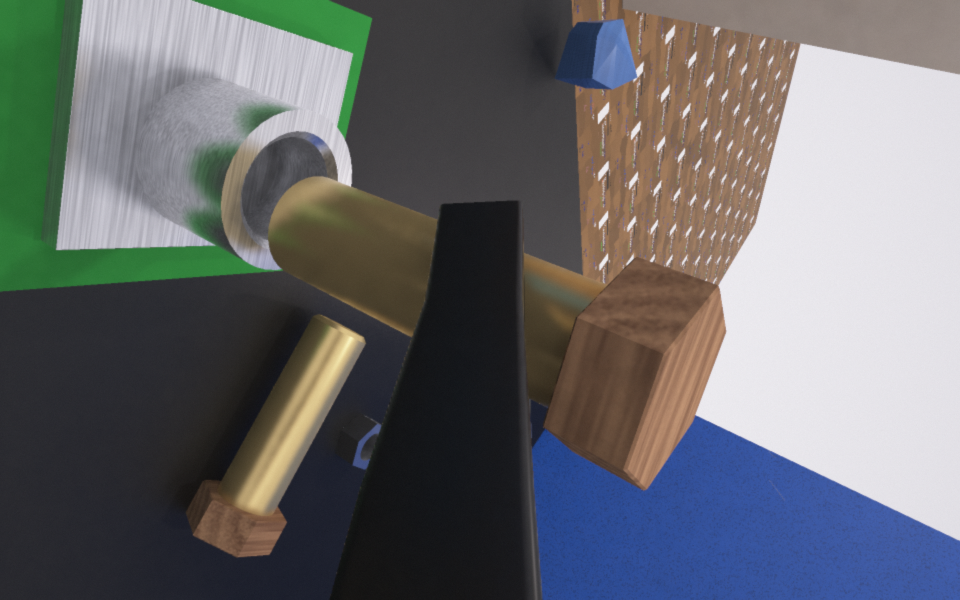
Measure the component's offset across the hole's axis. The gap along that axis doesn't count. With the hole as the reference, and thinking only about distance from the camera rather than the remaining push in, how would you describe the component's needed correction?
Closer to the camera

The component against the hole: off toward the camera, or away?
away

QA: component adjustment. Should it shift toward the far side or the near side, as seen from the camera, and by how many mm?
Near side, 2.7 mm

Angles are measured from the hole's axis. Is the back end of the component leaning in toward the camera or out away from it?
toward

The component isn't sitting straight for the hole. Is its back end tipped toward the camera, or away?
Toward

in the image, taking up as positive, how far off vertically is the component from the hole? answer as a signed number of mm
-6.0 mm
